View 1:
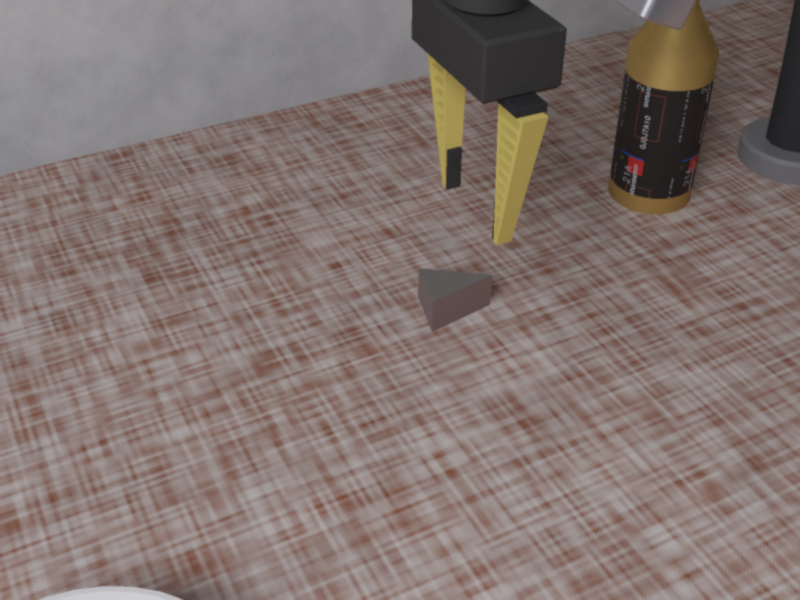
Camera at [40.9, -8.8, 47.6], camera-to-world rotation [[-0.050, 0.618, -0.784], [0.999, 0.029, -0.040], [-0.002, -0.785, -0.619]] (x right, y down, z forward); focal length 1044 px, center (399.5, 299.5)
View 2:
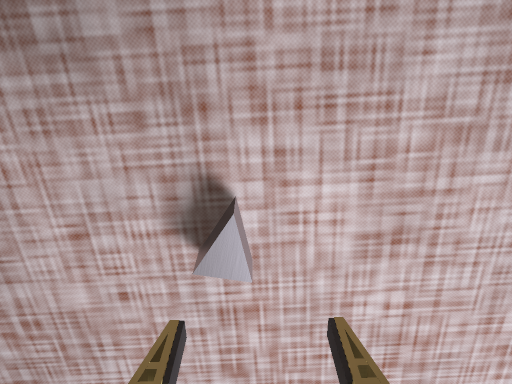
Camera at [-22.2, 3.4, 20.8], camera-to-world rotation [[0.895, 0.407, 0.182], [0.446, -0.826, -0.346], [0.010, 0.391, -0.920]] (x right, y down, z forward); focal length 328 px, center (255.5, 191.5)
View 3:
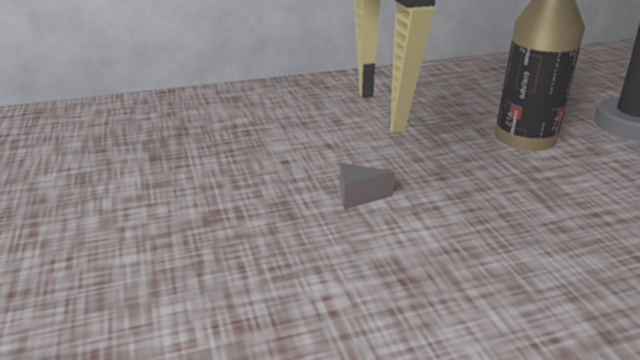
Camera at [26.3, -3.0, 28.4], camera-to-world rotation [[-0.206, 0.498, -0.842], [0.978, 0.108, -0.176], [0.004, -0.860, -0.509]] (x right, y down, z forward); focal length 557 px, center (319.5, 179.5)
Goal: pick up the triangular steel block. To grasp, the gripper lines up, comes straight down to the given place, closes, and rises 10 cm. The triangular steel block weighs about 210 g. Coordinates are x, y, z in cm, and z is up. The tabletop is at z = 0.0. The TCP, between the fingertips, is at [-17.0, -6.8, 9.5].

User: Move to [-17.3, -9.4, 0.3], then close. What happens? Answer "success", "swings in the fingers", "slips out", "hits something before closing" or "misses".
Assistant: success

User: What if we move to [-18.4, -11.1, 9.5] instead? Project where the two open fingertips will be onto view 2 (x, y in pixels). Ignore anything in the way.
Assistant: [125, 378] and [255, 376]

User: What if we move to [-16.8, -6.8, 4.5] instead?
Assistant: [205, 264] and [312, 262]

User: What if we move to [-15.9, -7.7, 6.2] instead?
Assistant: [208, 300] and [322, 298]

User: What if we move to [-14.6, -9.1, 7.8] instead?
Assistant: [216, 348] and [335, 345]

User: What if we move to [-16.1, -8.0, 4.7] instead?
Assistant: [206, 284] and [312, 283]
